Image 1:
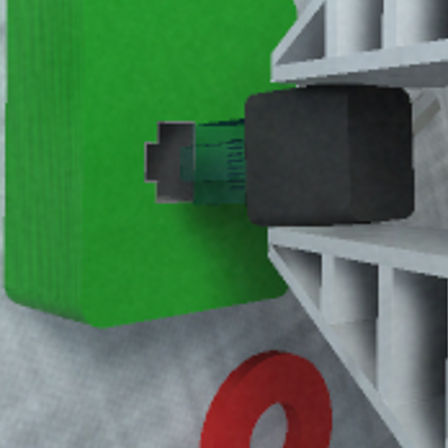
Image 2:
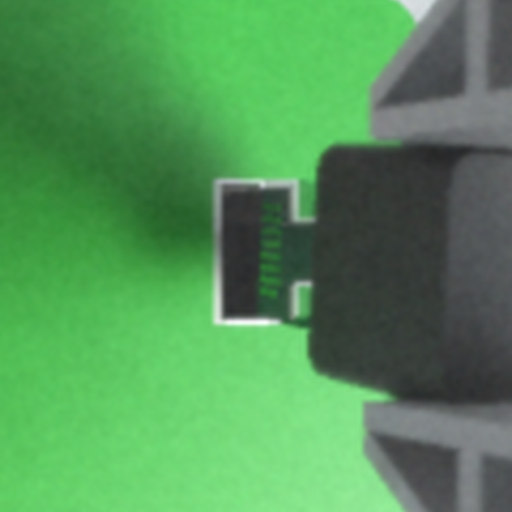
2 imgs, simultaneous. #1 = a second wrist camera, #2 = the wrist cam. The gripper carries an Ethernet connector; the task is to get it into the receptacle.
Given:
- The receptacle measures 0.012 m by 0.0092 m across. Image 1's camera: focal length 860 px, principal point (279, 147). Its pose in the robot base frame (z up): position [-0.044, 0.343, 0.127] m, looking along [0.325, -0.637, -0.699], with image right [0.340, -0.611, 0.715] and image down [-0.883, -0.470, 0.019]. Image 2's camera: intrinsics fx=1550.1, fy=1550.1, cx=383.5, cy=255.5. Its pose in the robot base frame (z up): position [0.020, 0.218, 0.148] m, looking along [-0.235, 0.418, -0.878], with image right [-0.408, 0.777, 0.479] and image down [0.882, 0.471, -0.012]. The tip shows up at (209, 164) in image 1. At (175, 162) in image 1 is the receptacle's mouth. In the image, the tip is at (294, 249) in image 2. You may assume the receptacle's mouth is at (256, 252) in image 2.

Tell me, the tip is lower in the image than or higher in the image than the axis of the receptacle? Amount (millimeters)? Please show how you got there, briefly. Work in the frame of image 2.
Tip at (294, 249), receptacle at (256, 252)
Gap along the axis ≈ 7.9 mm
Pushed straight in, it lands at (256, 250)
Its miss has a component of 2.0 px toward the top of the picture
Scale that way ≈ 11.32 px/mm
Offset = 2.0 / 11.32 = 0.2 mm
Answer: 0.2 mm higher

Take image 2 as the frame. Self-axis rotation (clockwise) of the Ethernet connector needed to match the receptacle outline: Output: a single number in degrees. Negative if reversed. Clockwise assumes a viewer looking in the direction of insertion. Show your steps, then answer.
Across its tip, its midline runs from (291, 317) to (298, 179)
Matched to the receptacle, that would run from (292, 317) to (296, 179)
So it's rolled about 1° clockwise
Answer: -1

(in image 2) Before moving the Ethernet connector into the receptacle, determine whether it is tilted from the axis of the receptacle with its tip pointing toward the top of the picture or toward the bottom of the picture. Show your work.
Tip at (294, 249)
30 mm back along its center line: (497, 276)
If it were straight, that would be at (486, 242)
The difference has a component of 35.3 px toward the bottom of the picture
At about 14.91 px/mm, that's 35.3 / 14.91 = 2.4 mm
Its back end leans asin(2.4 / 30) = 5° that way, so its tip points toward the top of the picture
Answer: up
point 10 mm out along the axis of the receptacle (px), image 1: (218, 164)
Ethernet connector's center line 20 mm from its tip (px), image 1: (305, 158)
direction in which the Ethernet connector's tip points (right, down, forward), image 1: [-0.69, 0.06, 0.72]
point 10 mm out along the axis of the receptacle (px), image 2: (305, 250)
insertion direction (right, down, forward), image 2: [-0.48, 0.01, 0.88]
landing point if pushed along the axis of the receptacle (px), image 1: (175, 163)

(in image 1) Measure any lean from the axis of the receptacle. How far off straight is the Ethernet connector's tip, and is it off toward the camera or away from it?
2°, away from the camera

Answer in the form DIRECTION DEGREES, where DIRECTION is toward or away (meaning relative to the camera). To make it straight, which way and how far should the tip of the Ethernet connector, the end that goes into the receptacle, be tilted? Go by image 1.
toward 2
